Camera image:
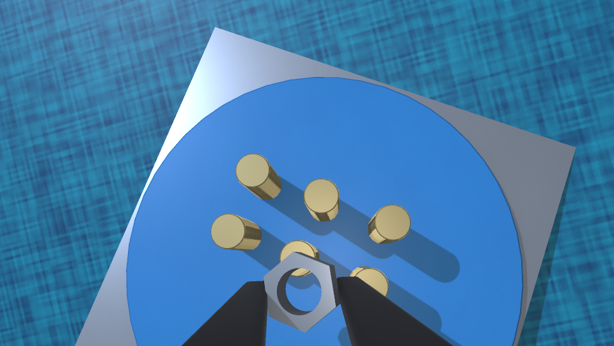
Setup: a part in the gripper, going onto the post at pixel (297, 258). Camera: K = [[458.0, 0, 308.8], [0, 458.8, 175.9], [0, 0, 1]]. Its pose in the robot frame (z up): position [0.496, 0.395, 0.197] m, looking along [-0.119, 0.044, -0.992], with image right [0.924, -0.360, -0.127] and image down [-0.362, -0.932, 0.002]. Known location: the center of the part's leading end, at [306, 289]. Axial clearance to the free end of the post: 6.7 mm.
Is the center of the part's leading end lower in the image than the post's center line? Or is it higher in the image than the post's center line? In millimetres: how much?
Lower, 9 mm
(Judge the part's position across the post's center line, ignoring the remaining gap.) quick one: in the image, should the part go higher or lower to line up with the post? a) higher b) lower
a
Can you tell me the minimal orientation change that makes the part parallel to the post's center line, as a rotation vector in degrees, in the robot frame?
[3, 7, -1]
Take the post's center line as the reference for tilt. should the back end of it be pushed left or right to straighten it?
right
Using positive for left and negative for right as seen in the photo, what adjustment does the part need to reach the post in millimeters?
+3 mm
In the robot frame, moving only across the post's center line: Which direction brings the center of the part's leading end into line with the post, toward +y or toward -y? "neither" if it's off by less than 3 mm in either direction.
+y
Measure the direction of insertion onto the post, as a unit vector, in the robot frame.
[-0.13, -0.14, -0.98]
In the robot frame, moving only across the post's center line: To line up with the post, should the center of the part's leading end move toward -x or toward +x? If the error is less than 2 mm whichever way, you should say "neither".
neither
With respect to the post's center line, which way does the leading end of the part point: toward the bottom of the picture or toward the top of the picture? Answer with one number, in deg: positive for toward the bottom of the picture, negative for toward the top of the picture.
0
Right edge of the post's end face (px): [315, 258]
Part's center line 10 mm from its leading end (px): [299, 291]
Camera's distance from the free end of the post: 14.8 cm
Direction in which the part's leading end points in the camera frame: [0.20, 0.17, 0.96]
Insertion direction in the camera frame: [0.06, 0.18, 0.98]
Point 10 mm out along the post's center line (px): [294, 258]
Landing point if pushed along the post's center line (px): [307, 287]
